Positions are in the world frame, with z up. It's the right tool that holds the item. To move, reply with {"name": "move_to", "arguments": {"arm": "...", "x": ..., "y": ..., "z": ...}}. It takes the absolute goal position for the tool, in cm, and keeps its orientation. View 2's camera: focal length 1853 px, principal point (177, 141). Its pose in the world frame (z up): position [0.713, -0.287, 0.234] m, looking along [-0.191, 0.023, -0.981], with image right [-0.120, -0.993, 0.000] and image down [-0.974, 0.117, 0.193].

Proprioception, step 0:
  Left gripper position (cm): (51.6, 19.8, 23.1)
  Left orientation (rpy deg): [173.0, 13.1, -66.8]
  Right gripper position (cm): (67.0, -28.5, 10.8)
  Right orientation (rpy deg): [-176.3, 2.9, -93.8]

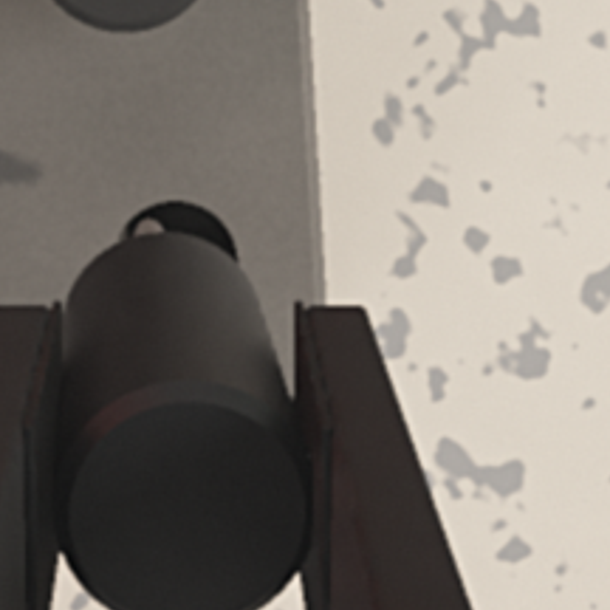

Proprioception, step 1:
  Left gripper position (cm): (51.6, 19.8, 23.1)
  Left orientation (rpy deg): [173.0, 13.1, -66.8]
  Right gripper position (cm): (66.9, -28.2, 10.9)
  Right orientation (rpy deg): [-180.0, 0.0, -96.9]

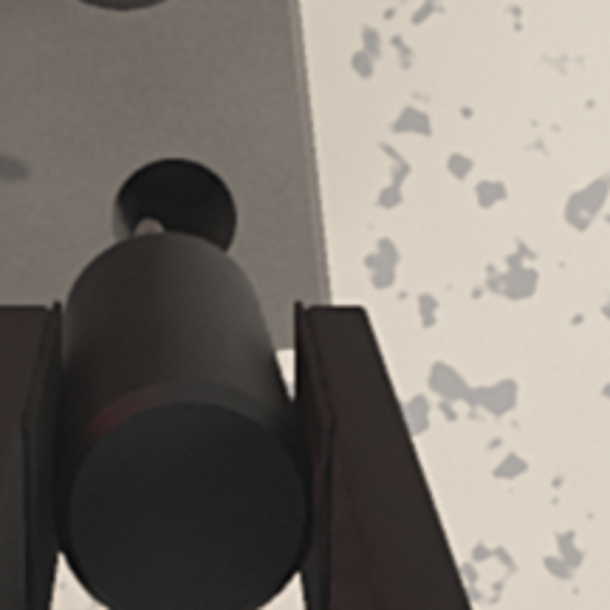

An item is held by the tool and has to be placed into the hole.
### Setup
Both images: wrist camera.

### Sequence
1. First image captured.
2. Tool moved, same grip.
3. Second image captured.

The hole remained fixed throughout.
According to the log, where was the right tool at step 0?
(67.0, -28.5, 10.8)
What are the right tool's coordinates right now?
(66.9, -28.2, 10.9)
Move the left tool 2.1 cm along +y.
{"name": "move_to", "arguments": {"arm": "left", "x": 51.6, "y": 21.9, "z": 23.1}}
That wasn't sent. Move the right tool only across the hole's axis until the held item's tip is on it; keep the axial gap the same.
{"name": "move_to", "arguments": {"arm": "right", "x": 66.6, "y": -28.4, "z": 10.9}}
